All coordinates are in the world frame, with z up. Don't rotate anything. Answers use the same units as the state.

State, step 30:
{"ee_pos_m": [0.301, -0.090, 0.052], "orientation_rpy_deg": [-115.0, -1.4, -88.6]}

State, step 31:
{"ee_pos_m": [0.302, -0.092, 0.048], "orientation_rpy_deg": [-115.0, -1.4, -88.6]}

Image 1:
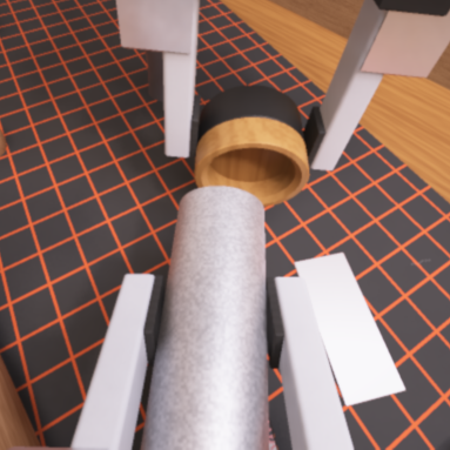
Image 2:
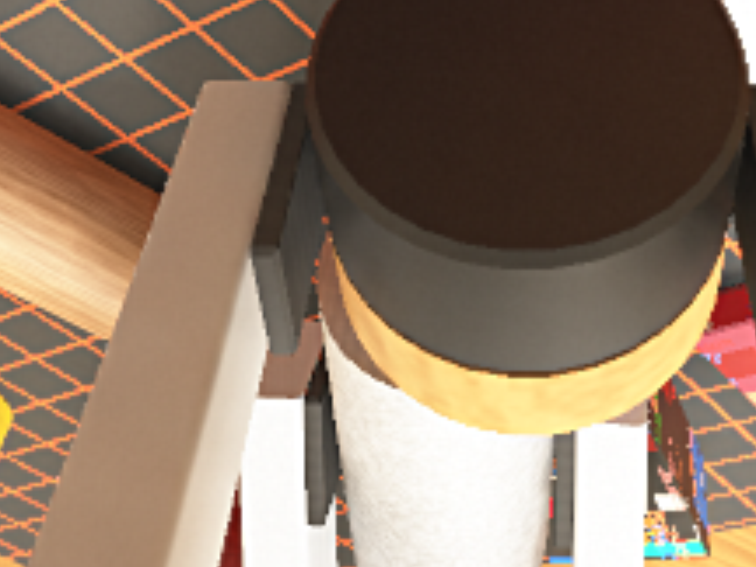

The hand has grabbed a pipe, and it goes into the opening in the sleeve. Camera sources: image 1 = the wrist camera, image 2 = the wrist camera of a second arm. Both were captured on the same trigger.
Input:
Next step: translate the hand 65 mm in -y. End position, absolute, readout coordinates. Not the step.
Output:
[0.302, -0.157, 0.048]
